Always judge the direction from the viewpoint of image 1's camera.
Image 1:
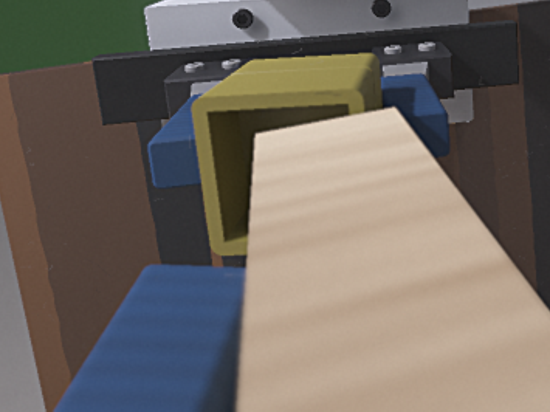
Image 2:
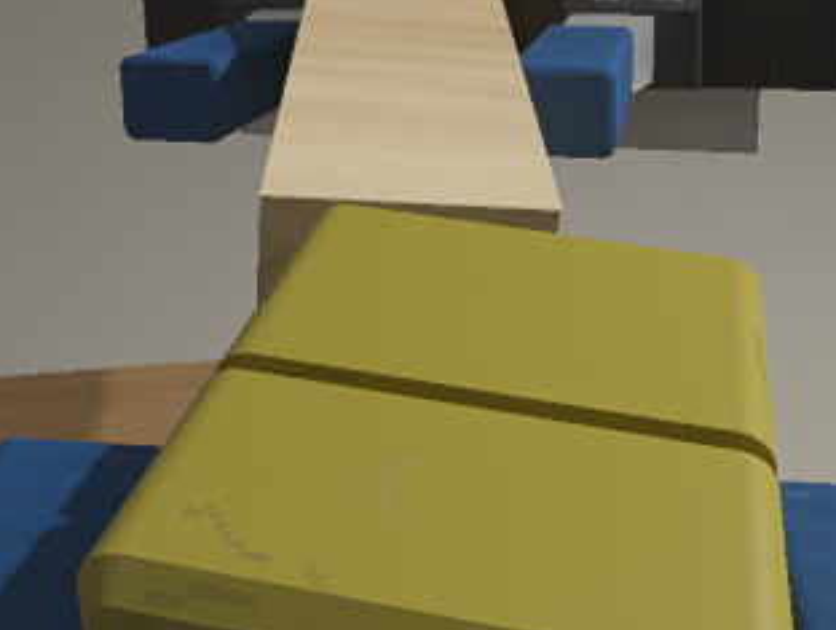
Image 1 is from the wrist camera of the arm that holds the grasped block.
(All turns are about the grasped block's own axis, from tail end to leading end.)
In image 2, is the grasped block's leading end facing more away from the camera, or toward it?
toward

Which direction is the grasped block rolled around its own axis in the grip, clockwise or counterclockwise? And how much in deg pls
counterclockwise, 9 deg
